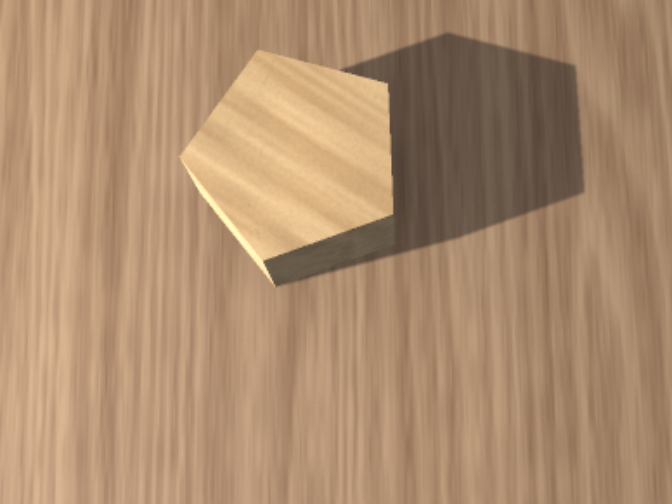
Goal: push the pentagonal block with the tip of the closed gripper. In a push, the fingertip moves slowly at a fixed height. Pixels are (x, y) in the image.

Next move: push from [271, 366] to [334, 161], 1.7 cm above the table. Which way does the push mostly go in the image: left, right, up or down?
up

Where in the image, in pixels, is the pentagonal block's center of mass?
[301, 170]

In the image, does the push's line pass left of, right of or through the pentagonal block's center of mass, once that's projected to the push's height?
Right of it

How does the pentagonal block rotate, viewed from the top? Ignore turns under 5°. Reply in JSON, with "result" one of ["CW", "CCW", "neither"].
{"result": "CCW"}
